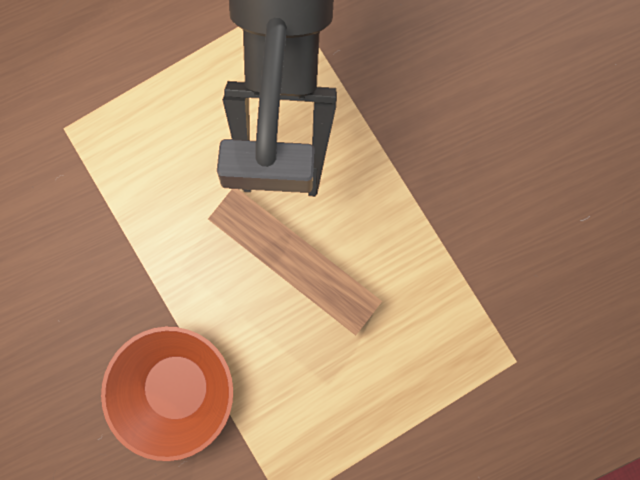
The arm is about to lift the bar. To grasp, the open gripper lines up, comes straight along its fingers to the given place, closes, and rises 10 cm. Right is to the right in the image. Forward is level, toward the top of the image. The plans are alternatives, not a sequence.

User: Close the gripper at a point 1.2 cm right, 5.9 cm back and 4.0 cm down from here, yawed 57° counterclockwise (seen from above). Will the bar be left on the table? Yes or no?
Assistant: No

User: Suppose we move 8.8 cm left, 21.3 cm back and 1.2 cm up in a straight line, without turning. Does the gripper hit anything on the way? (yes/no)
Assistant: no

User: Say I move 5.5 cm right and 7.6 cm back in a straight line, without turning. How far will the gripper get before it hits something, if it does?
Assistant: All the way

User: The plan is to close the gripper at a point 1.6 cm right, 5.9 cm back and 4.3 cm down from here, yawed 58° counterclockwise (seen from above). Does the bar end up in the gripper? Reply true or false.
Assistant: true

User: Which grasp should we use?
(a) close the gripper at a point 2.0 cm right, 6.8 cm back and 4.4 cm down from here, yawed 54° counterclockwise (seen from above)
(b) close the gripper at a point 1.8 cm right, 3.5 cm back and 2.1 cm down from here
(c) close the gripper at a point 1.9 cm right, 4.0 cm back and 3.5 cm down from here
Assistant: (a)

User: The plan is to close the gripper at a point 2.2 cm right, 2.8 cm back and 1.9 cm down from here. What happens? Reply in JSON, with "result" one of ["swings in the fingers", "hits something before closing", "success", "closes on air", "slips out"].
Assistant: {"result": "closes on air"}
